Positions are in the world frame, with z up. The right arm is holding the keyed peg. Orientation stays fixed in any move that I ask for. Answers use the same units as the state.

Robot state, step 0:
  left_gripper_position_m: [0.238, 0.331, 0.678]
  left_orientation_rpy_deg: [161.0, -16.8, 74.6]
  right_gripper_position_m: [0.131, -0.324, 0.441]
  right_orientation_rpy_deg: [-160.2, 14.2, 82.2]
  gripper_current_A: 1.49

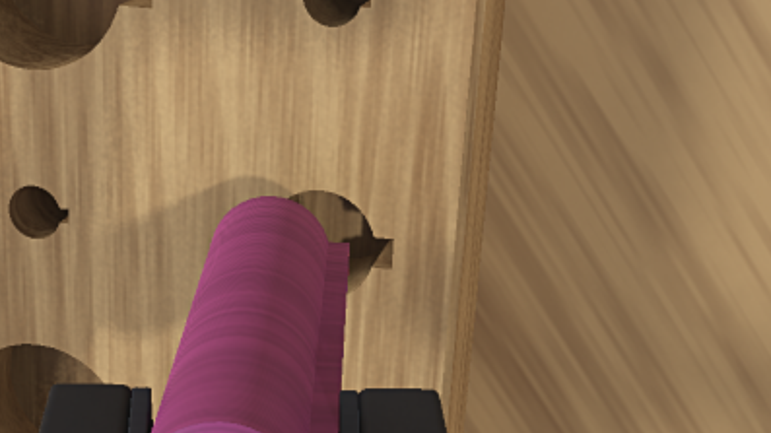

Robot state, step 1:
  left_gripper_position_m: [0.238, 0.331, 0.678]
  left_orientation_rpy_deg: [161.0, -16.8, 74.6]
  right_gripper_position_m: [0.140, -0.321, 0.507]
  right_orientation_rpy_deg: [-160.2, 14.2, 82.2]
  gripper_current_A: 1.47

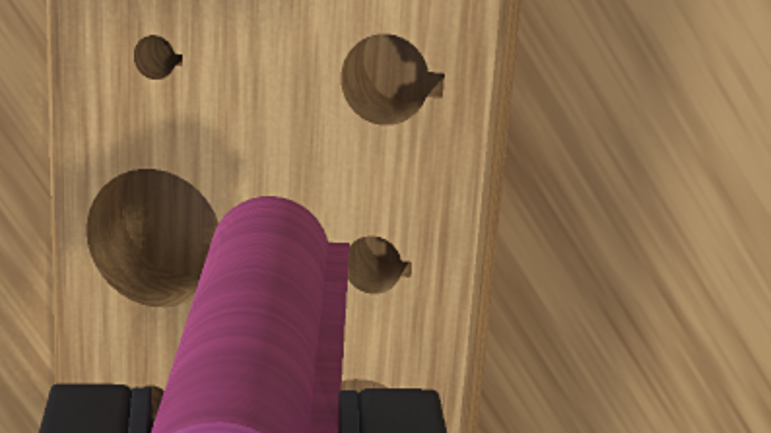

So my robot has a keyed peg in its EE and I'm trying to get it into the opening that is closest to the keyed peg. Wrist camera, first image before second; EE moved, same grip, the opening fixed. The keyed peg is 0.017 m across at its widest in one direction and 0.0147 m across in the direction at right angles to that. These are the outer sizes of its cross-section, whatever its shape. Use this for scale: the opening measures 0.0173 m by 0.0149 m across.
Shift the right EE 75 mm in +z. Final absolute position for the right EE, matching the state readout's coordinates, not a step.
[0.140, -0.321, 0.582]

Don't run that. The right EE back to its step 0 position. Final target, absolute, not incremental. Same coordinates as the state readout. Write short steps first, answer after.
Now at [0.140, -0.321, 0.507]
Move by [-0.009, -0.003, -0.066]
x: 0.140 - 0.009 = 0.131
y: -0.321 - 0.003 = -0.324
z: 0.507 - 0.066 = 0.441
Answer: [0.131, -0.324, 0.441]
